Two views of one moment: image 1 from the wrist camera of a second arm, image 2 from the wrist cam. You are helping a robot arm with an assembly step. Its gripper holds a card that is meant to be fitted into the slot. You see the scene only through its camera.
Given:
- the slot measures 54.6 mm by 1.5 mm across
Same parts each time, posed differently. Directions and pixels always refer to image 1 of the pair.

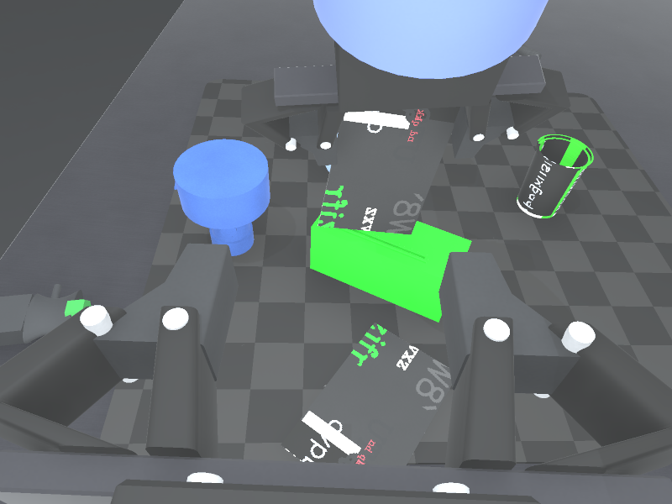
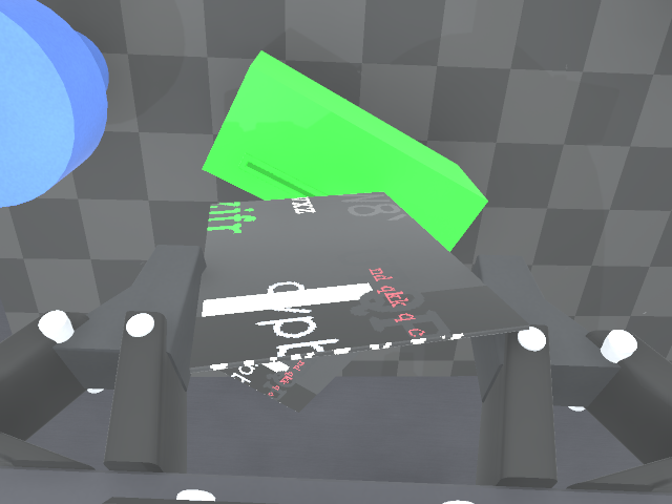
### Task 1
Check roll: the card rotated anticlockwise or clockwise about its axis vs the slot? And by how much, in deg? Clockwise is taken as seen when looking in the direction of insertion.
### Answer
anticlockwise, 30 degrees
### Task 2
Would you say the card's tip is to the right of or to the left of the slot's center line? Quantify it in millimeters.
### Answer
left, 8.4 mm
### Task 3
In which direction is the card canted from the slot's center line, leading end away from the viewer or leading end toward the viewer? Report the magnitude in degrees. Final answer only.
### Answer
toward, 8 degrees
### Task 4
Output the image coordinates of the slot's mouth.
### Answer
x=379, y=239
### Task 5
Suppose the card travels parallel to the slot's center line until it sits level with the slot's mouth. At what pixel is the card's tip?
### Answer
x=364, y=235
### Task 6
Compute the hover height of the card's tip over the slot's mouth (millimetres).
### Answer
4.0 mm

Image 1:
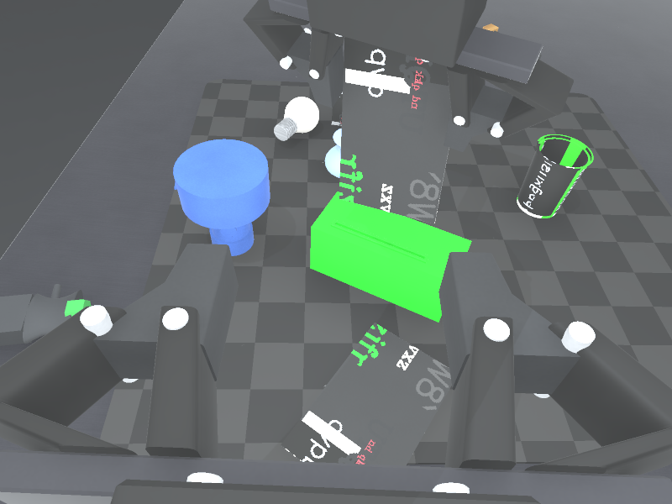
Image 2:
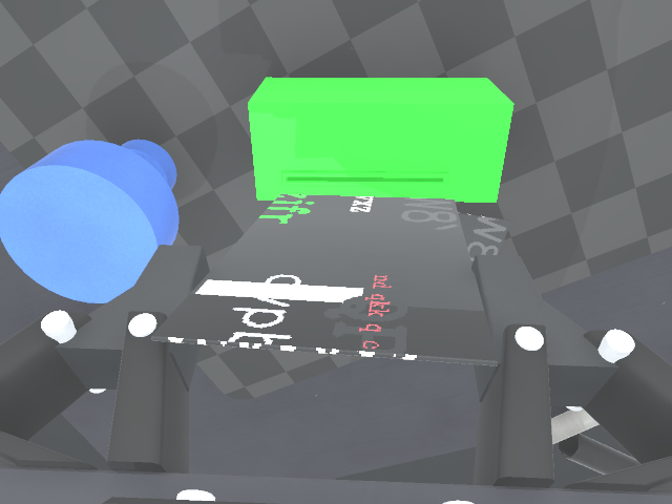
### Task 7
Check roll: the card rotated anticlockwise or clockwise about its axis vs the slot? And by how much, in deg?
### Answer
anticlockwise, 1 degree
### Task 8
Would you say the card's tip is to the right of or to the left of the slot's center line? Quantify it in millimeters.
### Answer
right, 0.5 mm
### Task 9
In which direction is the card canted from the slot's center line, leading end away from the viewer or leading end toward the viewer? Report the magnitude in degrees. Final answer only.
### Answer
toward, 10 degrees
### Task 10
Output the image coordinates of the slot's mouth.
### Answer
x=379, y=239
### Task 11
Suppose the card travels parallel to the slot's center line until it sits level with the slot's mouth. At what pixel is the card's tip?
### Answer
x=380, y=236
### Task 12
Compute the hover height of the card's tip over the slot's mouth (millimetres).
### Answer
20.1 mm

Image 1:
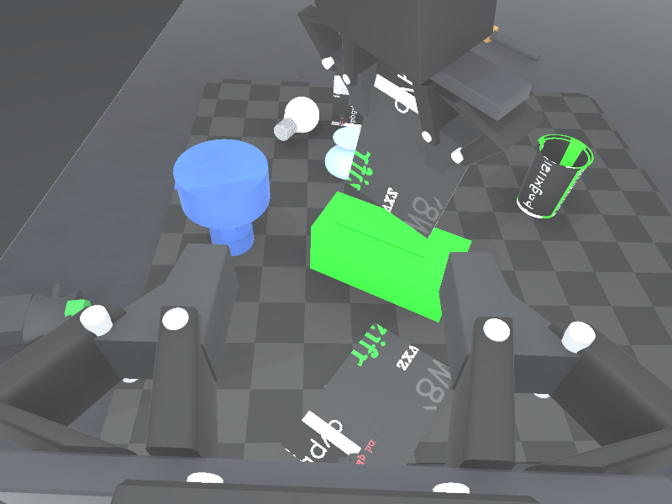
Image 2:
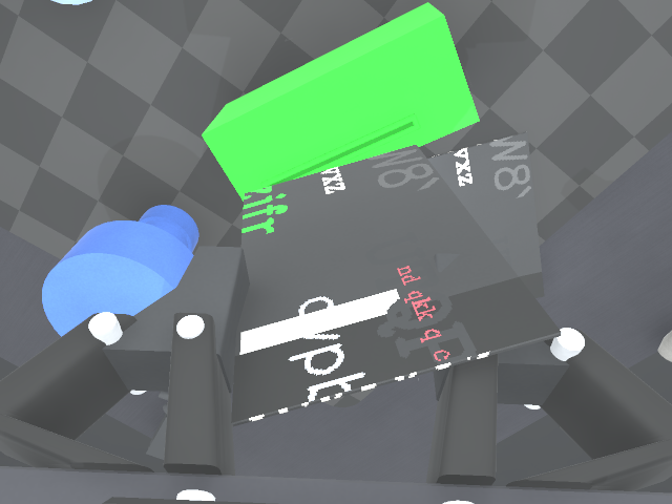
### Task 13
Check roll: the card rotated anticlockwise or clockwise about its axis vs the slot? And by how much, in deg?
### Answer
clockwise, 12 degrees
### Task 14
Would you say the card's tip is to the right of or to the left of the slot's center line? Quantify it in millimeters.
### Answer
right, 1.0 mm
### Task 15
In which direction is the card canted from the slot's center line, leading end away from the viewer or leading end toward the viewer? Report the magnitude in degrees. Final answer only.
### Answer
away, 6 degrees
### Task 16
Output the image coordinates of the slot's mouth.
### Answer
x=379, y=239
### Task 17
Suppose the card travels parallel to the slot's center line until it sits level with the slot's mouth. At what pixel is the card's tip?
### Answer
x=381, y=235
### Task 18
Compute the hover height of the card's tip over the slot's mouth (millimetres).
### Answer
20.1 mm

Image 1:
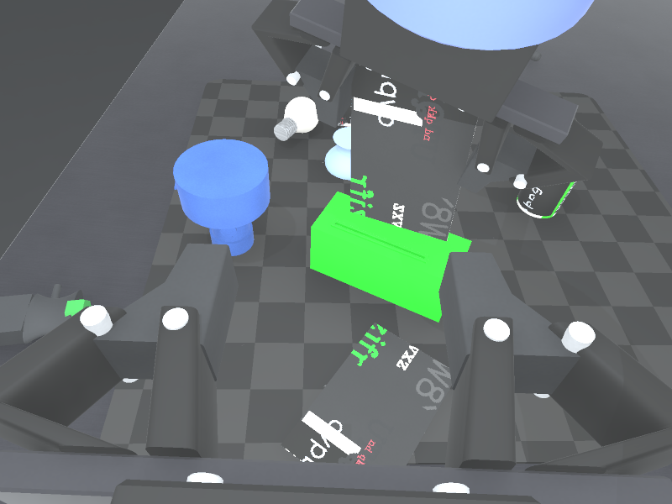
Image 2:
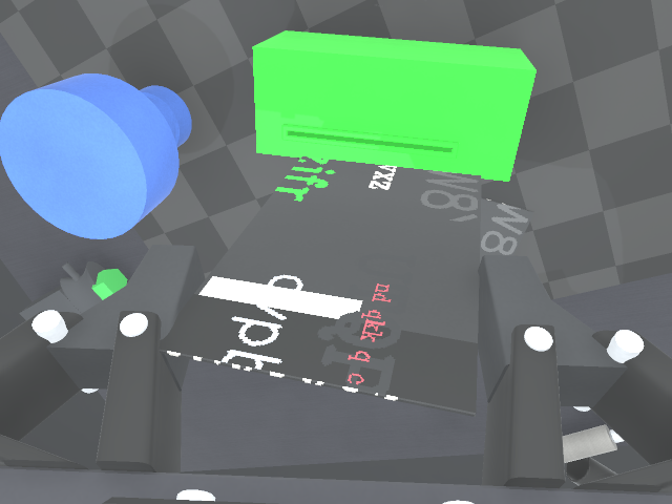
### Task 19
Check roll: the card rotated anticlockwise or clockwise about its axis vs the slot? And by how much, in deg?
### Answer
anticlockwise, 2 degrees
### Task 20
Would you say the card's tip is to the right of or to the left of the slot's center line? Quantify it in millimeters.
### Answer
right, 8.2 mm
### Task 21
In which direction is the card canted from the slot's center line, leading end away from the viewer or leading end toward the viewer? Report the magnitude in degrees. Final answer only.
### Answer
away, 2 degrees
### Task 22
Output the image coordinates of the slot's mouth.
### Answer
x=379, y=239
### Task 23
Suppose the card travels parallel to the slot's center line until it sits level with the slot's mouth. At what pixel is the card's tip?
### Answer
x=392, y=246
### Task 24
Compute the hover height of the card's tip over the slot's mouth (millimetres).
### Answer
16.6 mm
